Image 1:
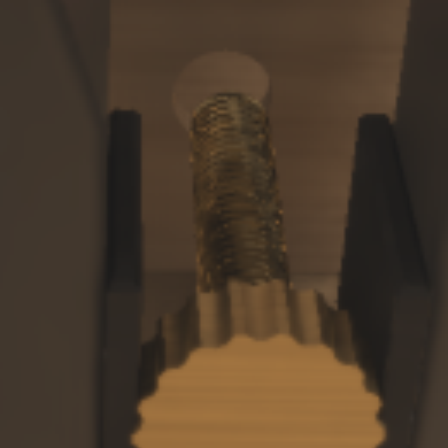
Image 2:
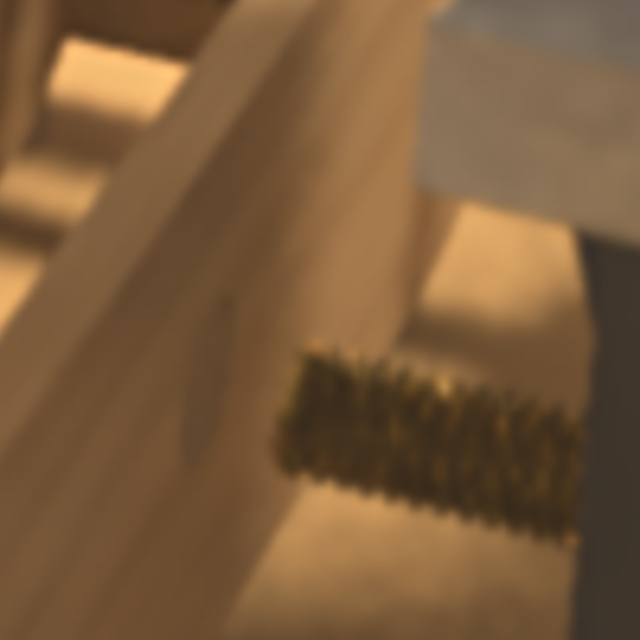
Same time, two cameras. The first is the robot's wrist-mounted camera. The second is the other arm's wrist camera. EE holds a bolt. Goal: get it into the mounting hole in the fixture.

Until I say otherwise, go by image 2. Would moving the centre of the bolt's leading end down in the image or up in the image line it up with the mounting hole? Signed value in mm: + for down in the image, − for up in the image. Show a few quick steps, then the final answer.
Tip at [292, 407], mounting hole at [209, 382]
Gap along the axis ≈ 3.6 mm
Pushed straight in, it lands at [211, 387]
Its miss has a component of 4.0 px down in the image
Scale that way ≈ 23.93 px/mm
Offset = 4.0 / 23.93 = 0.2 mm
Answer: -0.2

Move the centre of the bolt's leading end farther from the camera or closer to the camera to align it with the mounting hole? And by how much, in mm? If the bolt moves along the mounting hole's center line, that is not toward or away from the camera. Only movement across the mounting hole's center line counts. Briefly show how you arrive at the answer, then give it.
Image 2: tip at [292, 407], mounting hole at [209, 382]
Image 1: tip at [229, 125], mounting hole at [222, 97]
Let g be the gap along the axis, d the offset away from image 2's camera, and s the offset downward in image 2
s ≈ 0.2 mm
In image 2 it looks 3.6 mm out along the axis: 0.97 g + 0.24 d = 3.6
In image 1 it looks 0.3 mm across the axis (right is positive): 0.75 d - 0.66 s = 0.3
Solving: g = 3.6 mm, d = 0.6 mm
Answer: Closer, 0.6 mm
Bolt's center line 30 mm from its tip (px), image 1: [251, 364]
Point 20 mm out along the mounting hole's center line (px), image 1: [235, 238]
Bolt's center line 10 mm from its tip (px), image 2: [525, 467]
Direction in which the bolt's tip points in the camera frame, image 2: [-0.90, -0.18, 0.39]
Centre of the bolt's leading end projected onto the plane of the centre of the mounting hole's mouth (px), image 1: [227, 102]
